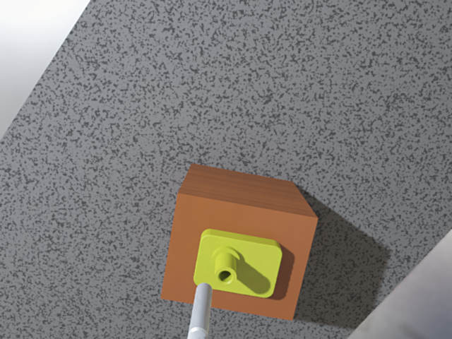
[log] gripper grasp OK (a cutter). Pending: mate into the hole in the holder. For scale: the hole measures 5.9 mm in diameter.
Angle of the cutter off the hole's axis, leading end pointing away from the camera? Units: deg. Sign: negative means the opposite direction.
2

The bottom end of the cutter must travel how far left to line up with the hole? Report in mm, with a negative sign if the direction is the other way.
-8.2

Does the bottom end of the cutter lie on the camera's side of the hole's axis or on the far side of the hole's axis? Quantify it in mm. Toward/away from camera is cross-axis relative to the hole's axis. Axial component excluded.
16.8 mm to the camera's side

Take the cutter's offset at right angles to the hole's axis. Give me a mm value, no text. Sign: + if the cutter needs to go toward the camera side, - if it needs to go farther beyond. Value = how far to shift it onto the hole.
-16.8

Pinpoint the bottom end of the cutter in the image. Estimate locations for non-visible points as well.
[204, 289]

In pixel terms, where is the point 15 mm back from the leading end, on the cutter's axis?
[201, 313]

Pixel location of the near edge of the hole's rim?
[225, 271]

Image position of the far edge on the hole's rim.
[225, 283]

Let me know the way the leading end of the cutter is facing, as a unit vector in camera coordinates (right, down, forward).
[0.01, -0.18, 0.98]

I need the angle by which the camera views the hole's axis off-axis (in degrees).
29

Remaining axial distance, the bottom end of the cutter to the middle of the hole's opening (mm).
40.0 mm

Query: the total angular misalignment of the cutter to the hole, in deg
2
